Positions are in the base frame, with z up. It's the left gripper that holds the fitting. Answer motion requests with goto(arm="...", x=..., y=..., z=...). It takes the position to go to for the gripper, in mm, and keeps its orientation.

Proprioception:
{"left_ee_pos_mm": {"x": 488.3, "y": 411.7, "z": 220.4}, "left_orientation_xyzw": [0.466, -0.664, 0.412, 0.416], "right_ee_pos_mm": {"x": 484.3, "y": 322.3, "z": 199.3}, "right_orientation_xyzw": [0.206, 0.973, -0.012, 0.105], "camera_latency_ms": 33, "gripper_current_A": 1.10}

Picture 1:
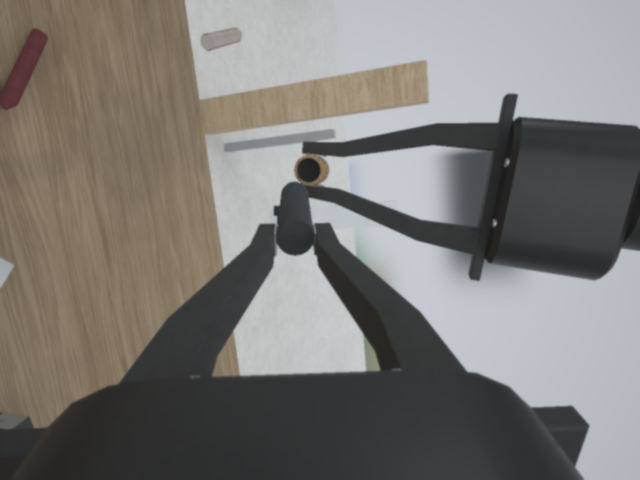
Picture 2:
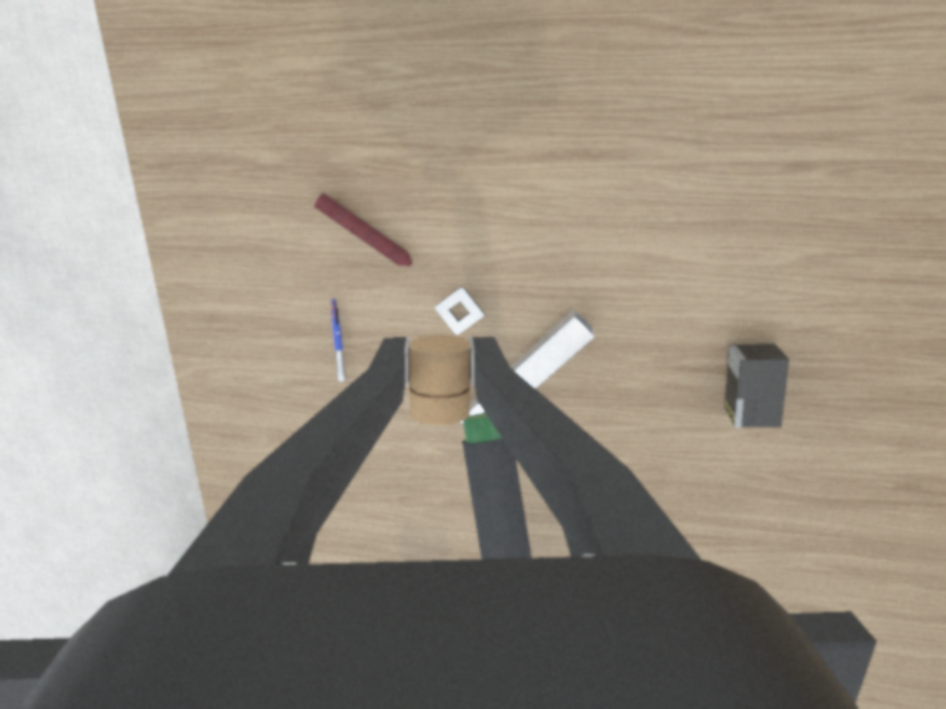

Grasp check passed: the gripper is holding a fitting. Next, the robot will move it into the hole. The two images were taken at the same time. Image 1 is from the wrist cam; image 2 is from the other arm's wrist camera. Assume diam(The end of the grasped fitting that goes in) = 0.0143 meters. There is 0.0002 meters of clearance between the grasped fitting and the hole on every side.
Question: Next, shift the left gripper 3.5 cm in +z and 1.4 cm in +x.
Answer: goto(arm="left", x=502.3, y=411.7, z=255.4)
